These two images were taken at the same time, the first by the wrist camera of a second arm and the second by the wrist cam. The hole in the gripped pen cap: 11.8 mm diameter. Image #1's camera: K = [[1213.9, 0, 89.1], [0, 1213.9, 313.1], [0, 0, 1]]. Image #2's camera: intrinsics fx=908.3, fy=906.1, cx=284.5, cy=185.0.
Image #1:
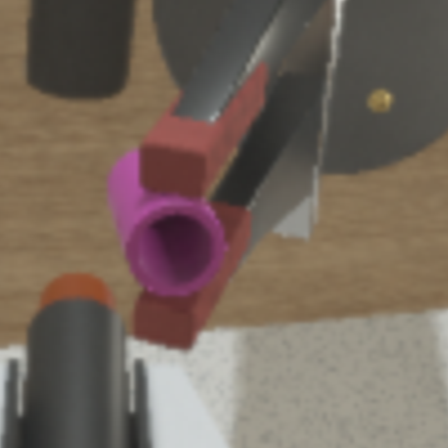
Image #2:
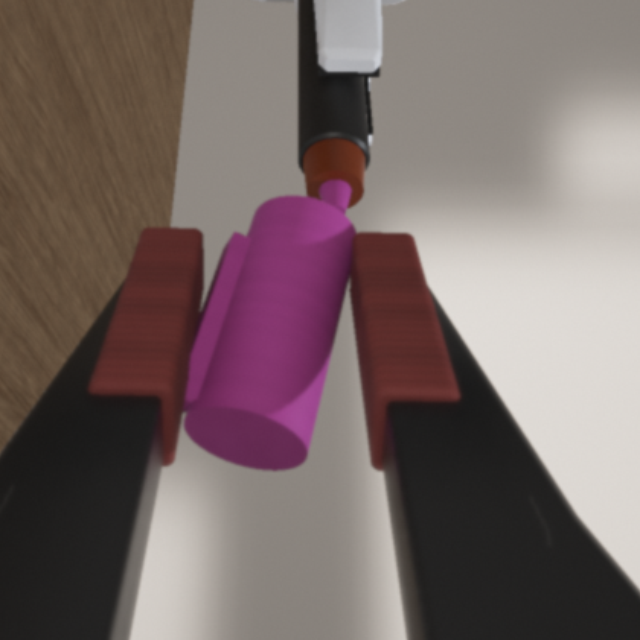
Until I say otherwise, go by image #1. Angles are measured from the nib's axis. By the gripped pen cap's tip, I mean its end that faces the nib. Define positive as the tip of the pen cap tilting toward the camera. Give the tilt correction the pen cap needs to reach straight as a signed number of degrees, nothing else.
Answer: -12.4
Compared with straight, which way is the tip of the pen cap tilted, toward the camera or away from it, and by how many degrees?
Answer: Toward the camera, 12.4°
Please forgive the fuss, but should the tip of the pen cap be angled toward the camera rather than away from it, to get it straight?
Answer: No
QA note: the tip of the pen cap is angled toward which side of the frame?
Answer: Right
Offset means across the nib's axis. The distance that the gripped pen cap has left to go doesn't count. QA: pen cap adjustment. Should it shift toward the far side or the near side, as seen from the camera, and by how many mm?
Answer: Near side, 7.1 mm
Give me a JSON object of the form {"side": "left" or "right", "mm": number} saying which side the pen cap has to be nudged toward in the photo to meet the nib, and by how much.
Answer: {"side": "left", "mm": 14.7}
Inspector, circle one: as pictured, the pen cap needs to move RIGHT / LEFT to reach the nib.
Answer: Left
